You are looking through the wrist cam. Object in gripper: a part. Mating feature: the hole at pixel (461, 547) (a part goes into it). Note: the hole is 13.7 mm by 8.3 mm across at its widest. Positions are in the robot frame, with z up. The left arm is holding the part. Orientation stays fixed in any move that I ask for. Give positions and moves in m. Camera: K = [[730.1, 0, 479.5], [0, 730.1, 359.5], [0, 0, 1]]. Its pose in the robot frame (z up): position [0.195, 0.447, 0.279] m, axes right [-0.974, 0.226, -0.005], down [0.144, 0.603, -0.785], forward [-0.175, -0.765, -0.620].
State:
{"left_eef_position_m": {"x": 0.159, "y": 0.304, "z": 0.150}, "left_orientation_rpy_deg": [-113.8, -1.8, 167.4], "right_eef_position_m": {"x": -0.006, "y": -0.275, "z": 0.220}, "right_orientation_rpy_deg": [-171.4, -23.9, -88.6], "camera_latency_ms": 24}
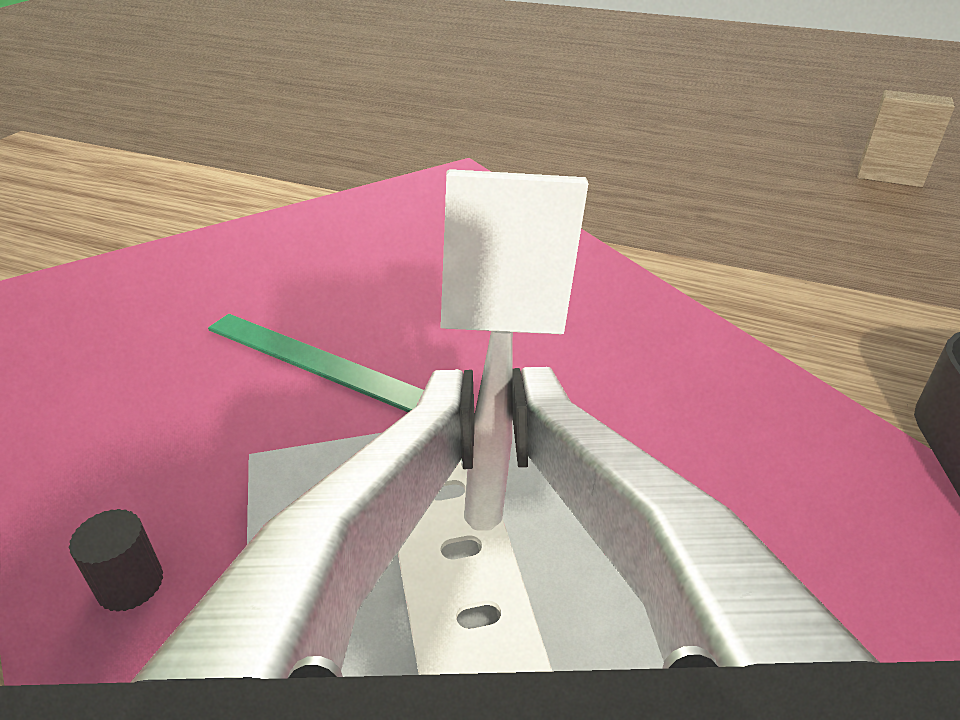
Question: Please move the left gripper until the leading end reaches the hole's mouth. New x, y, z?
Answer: {"x": 0.164, "y": 0.296, "z": 0.131}
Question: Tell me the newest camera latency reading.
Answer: 24 ms
